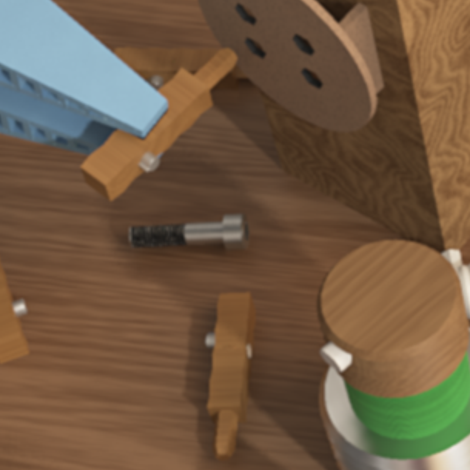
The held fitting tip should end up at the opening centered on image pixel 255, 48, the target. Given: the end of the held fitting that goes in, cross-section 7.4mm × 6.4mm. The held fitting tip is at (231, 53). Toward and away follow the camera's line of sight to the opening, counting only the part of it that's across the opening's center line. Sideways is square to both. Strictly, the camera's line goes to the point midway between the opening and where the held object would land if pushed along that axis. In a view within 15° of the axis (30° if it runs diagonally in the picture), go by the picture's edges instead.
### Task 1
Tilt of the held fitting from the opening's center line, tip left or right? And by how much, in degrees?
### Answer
right, 1°
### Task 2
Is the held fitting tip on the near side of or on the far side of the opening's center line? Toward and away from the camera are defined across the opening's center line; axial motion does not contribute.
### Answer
far side
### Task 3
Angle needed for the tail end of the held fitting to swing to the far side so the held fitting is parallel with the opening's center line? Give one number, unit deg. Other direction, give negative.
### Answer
-3
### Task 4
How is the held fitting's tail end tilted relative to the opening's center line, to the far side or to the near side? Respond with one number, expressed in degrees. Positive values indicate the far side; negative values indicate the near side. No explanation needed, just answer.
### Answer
3
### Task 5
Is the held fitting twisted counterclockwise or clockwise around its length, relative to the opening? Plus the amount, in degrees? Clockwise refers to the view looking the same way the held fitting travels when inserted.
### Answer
Hard to tell from this view: probably between 21° clockwise and 9° counterclockwise. I'd look again from closer, or from another side.
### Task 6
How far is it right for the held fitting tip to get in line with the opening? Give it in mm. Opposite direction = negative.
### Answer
4
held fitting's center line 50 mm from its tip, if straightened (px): (125, 160)
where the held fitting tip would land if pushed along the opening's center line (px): (239, 45)
